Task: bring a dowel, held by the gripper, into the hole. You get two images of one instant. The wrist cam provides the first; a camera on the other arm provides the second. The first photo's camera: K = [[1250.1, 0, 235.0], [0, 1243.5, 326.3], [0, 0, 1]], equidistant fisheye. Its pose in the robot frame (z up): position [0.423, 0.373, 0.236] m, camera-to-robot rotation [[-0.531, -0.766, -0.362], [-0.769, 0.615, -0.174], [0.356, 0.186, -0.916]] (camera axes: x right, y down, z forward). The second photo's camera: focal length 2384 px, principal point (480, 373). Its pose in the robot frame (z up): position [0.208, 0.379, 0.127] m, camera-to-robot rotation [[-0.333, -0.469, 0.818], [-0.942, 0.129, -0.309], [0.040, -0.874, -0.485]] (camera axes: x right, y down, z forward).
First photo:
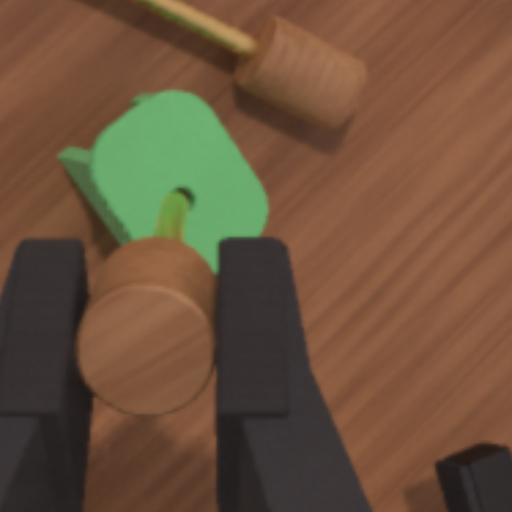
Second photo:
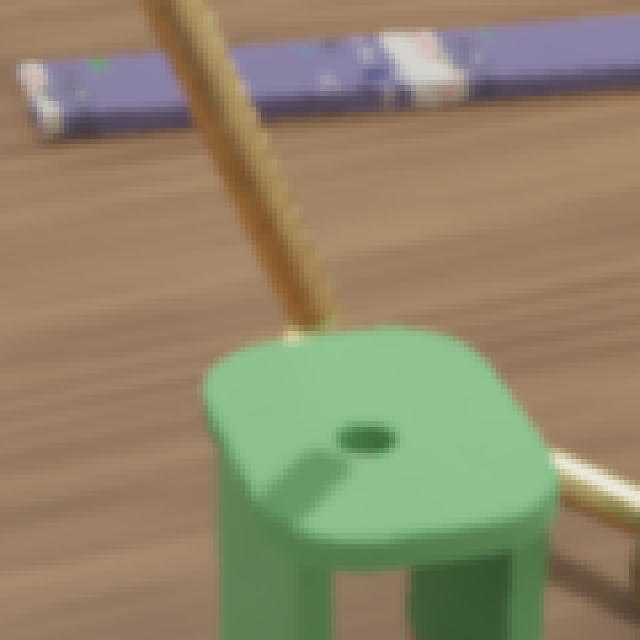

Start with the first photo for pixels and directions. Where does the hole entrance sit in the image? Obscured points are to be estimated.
(182, 201)
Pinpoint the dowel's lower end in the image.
(175, 204)
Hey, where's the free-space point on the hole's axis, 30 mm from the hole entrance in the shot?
(244, 219)
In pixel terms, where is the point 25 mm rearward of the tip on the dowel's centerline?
(167, 243)
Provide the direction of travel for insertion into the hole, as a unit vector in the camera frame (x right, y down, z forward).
[-0.36, -0.19, 0.92]
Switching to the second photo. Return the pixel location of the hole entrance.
(366, 437)
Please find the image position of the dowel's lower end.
(317, 320)
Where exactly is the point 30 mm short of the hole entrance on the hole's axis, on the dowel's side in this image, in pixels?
(373, 91)
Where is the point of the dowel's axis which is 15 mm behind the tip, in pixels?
(244, 160)
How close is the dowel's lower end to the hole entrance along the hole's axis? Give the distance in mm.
9.6 mm
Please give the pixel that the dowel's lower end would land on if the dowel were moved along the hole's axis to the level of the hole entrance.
(316, 425)
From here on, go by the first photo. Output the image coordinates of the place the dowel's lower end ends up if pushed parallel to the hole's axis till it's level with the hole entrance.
(157, 199)
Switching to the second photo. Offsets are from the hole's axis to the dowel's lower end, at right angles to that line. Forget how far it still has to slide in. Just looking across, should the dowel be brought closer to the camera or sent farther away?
closer
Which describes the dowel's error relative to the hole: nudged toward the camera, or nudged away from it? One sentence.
It's nudged away from the camera.
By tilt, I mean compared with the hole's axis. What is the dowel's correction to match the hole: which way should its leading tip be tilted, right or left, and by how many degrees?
Left, 22 degrees
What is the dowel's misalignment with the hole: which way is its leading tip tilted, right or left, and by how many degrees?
Right, 22 degrees
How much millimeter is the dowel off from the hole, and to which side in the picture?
4.1 mm to the left
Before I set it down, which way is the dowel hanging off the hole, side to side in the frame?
Left
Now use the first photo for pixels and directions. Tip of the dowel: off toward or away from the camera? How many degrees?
Away, 18°
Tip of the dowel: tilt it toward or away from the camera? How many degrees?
Toward, 18°
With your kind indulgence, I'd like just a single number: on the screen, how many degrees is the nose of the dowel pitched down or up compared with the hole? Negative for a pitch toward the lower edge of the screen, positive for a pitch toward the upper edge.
+13°
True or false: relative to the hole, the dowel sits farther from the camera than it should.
False
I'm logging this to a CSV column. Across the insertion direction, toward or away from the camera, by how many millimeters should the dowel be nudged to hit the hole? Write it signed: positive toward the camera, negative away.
-4.4
